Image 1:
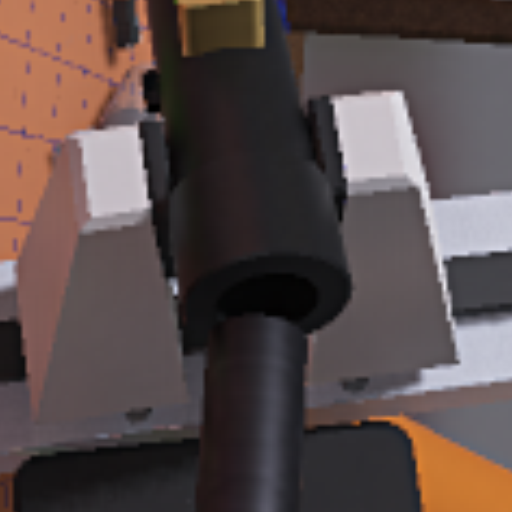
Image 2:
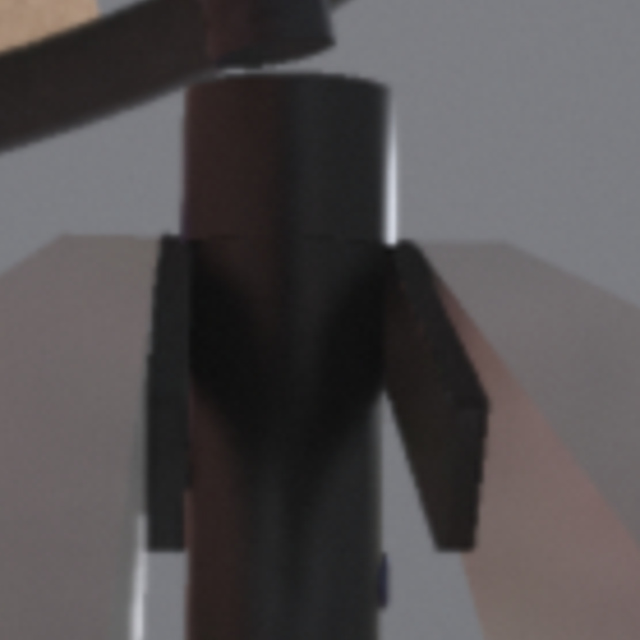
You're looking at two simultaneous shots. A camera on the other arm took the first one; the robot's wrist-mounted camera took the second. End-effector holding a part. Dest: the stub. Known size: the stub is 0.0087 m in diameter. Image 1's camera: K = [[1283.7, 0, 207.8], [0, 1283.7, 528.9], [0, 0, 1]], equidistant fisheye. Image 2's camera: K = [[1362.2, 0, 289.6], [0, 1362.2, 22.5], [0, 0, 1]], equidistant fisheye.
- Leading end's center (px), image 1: (267, 303)
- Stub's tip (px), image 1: (257, 341)
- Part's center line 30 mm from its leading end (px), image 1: (220, 54)
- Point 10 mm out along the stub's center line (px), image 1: (262, 247)
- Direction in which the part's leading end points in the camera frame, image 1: [0.13, 0.91, -0.39]
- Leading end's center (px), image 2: (290, 91)
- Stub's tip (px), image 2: (274, 53)
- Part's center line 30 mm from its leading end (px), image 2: (284, 521)
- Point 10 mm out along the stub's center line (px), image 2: (300, 196)
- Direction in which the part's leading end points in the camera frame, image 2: [0.01, -0.97, 0.24]
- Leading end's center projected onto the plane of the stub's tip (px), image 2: (284, 59)
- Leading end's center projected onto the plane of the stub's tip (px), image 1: (266, 326)

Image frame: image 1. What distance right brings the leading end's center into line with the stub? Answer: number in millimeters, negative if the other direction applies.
-1

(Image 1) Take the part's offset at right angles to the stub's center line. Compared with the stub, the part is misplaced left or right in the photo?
Right

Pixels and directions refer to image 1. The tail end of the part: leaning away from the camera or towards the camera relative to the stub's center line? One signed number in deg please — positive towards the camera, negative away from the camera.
-1

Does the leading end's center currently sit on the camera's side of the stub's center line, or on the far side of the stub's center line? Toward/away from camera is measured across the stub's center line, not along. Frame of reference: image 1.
Camera's side

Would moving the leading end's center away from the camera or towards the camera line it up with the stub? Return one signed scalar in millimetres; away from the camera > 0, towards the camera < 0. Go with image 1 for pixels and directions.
3

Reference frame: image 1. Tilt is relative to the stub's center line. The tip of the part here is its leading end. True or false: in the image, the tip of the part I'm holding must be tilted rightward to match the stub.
False

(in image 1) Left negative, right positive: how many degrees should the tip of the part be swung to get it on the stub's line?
-11°

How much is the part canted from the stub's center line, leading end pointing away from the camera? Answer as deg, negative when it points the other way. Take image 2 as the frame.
1
